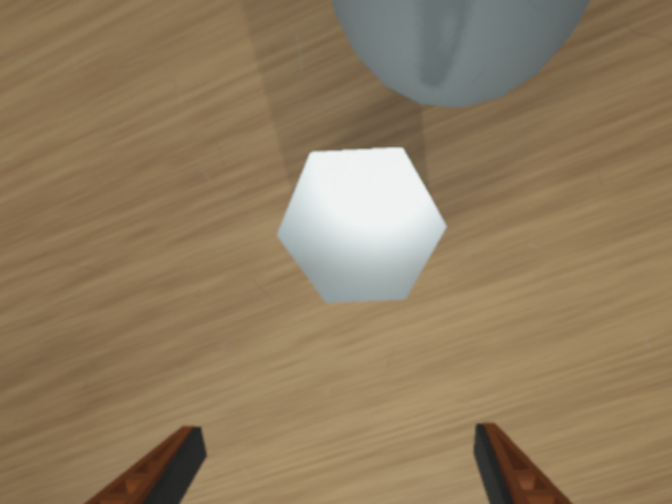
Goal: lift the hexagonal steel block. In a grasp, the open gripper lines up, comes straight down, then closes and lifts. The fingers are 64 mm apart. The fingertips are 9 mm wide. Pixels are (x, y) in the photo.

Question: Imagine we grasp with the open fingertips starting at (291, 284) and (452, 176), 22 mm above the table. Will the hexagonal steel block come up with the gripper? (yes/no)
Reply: yes
